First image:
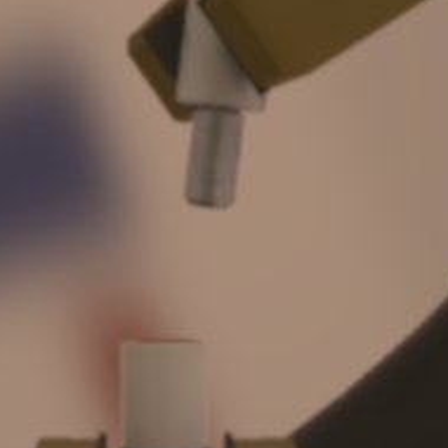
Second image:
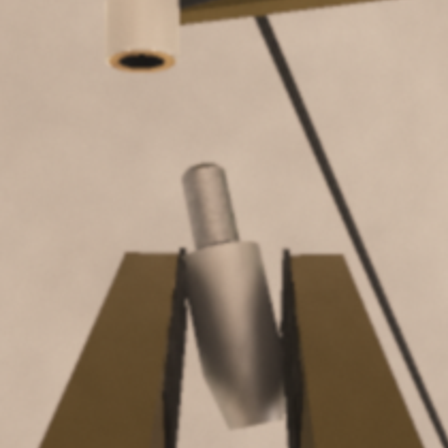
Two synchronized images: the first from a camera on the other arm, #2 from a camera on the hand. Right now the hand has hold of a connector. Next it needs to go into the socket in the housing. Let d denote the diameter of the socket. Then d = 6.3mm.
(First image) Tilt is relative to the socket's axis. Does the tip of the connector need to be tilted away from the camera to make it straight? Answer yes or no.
no

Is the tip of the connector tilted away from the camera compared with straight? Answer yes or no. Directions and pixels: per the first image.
yes

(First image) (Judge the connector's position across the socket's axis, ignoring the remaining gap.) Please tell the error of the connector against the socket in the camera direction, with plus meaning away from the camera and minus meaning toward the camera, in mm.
-5.9 mm

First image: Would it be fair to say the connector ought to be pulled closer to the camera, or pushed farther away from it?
pushed

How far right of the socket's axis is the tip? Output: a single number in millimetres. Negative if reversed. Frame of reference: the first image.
4.7

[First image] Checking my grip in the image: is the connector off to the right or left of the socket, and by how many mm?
Right, 4.7 mm

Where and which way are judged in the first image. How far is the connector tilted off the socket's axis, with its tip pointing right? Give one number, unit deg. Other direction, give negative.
-7

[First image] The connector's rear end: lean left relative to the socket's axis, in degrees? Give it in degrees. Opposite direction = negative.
-7
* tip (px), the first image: (207, 207)
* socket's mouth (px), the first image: (165, 341)
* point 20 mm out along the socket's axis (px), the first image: (165, 165)
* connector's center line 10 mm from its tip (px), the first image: (219, 115)
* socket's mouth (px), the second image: (141, 61)
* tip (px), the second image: (201, 167)
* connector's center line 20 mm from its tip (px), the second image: (234, 324)
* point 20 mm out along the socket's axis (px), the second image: (142, 213)
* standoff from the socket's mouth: 14.7 mm
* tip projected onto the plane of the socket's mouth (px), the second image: (198, 56)
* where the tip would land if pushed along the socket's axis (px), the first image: (208, 343)
